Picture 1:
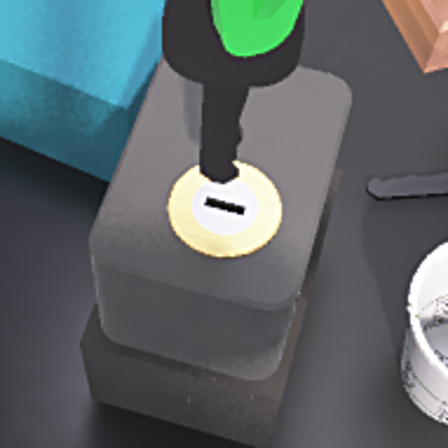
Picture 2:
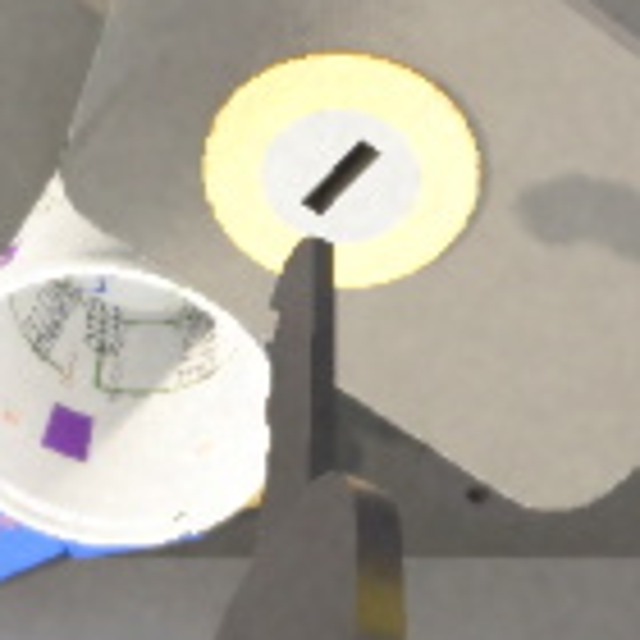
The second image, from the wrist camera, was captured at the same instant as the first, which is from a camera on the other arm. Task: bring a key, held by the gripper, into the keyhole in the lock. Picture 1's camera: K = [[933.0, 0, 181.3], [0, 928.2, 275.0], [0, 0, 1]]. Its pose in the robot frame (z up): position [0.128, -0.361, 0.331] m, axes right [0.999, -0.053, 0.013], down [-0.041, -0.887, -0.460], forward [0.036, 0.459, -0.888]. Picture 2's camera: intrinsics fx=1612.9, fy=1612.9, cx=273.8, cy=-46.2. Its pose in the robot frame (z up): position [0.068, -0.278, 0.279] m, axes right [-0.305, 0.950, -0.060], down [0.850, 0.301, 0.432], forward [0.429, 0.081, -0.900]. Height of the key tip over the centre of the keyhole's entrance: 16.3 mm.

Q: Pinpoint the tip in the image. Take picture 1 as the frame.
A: (219, 179)
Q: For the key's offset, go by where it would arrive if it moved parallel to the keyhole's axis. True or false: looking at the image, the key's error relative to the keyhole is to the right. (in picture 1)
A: False
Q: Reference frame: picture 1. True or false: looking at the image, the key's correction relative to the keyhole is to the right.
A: True
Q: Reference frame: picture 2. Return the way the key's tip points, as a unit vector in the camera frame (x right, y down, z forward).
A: [0.04, -0.44, 0.90]
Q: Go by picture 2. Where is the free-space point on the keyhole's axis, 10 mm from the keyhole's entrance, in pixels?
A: (337, 243)
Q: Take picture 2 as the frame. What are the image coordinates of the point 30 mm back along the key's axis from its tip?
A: (291, 541)
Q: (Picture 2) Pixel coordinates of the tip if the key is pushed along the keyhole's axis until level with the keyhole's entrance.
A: (309, 146)
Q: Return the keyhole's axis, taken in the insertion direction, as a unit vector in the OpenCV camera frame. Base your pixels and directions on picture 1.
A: [-0.01, 0.46, 0.89]
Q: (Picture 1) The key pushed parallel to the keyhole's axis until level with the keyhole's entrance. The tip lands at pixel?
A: (215, 221)
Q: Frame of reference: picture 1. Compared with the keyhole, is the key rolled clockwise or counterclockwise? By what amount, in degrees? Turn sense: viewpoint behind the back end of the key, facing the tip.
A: Counterclockwise, 11°
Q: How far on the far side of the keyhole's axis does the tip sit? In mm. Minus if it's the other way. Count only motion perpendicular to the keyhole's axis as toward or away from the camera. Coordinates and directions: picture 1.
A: -4.0
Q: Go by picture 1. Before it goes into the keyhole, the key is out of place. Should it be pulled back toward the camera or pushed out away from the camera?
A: Pushed out
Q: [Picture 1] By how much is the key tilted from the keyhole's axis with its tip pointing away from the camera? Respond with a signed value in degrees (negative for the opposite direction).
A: -2
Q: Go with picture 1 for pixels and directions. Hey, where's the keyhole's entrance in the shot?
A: (224, 206)
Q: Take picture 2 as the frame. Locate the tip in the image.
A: (301, 255)
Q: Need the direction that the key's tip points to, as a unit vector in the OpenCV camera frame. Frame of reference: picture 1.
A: [-0.01, 0.48, 0.88]
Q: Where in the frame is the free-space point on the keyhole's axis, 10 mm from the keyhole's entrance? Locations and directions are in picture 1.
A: (227, 181)
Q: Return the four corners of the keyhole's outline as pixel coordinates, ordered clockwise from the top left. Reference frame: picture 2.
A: (361, 137), (382, 152), (320, 216), (299, 202)
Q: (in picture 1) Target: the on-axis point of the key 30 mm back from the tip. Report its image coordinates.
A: (228, 81)
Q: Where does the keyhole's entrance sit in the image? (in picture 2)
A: (340, 177)
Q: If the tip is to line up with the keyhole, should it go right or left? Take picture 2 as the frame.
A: Right
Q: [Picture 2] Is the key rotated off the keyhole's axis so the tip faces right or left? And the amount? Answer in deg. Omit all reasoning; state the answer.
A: Left, 1°
